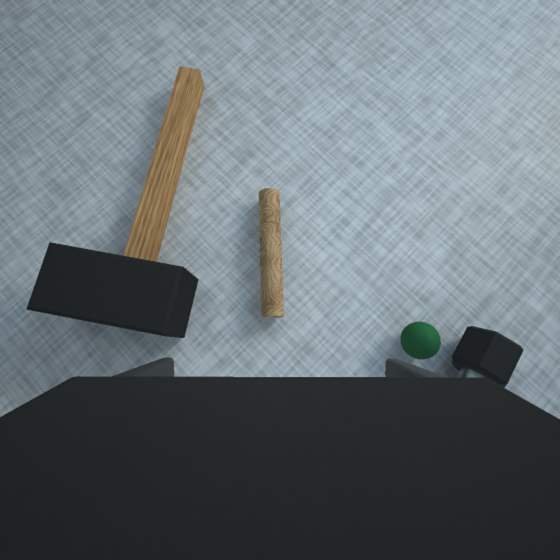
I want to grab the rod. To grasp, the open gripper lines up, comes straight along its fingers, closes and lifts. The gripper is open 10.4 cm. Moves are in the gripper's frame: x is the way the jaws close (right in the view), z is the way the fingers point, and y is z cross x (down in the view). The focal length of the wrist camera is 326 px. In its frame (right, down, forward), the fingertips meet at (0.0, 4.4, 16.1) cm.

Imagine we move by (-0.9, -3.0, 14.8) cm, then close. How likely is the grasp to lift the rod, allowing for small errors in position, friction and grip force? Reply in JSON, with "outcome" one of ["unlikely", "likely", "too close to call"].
{"outcome": "likely"}

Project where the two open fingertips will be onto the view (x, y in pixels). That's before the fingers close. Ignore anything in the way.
(215, 284) and (326, 285)

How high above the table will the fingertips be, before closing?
0.9 cm

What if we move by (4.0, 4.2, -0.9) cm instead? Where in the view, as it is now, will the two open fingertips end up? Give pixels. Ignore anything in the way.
(254, 460) and (473, 461)

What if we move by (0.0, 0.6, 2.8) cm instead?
(189, 362) and (369, 363)

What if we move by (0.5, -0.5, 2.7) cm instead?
(197, 344) and (378, 344)

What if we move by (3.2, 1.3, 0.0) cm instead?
(239, 394) and (449, 395)
